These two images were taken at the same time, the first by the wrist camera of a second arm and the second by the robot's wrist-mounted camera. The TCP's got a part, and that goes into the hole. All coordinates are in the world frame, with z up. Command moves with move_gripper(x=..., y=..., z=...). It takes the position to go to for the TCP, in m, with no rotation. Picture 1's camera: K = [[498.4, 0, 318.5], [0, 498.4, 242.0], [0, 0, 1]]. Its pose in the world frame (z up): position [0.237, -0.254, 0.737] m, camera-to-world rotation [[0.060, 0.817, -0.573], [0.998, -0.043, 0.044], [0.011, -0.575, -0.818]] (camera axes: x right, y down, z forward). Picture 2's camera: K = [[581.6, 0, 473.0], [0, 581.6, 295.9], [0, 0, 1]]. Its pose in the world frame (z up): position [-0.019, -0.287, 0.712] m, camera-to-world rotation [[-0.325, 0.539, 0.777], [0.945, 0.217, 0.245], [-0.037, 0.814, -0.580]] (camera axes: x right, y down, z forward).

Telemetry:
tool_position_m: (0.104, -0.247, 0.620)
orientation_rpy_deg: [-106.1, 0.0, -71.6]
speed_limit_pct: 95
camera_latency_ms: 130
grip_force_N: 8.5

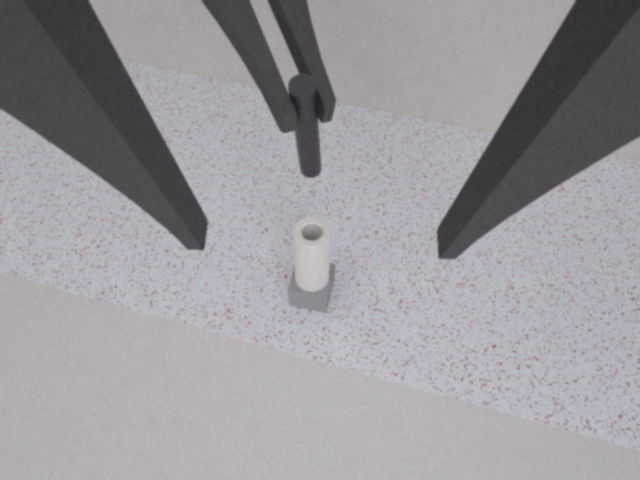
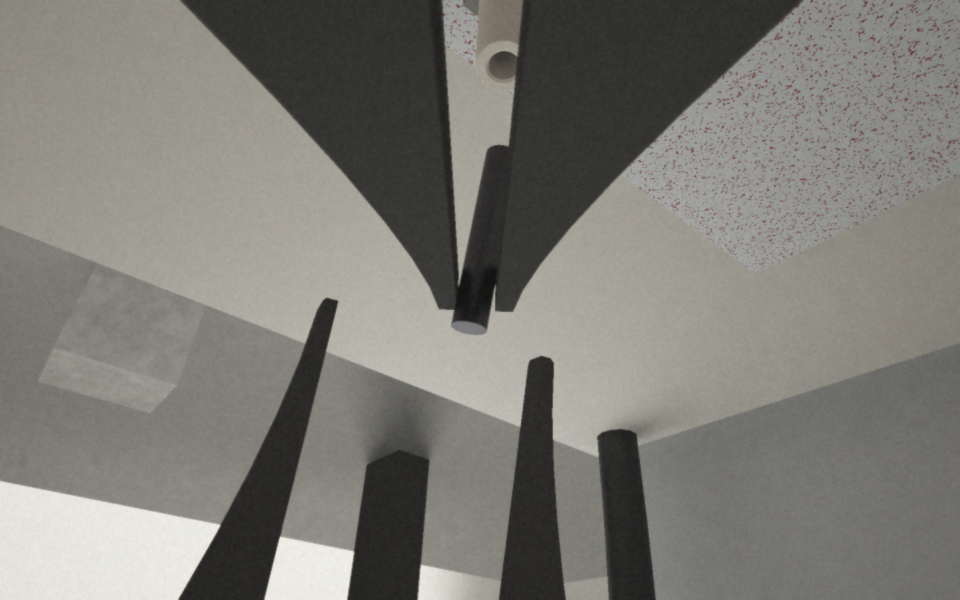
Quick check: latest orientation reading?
[-106.1, 0.0, -71.6]
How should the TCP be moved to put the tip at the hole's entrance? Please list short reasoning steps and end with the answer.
Now at (0.104, -0.247, 0.620)
Move by (0.000, 0.000, -0.045)
x: 0.104 + 0.000 = 0.104
y: -0.247 + 0.000 = -0.247
z: 0.620 - 0.045 = 0.575
=> move_gripper(x=0.104, y=-0.247, z=0.575)
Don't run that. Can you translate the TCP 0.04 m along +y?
move_gripper(x=0.104, y=-0.207, z=0.620)
